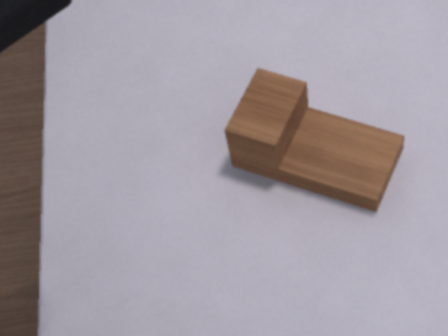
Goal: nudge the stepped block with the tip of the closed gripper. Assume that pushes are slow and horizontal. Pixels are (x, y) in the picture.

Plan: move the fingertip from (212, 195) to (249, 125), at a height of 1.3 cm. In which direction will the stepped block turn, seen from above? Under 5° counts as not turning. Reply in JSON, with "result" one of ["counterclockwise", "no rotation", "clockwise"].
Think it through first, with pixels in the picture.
In the picture, it goes mostly up.
The center of mass is at (299, 138).
The push's line passes left of the center of mass.
Pushing up, left of the center of mass, turns it clockwise.
Answer: {"result": "clockwise"}
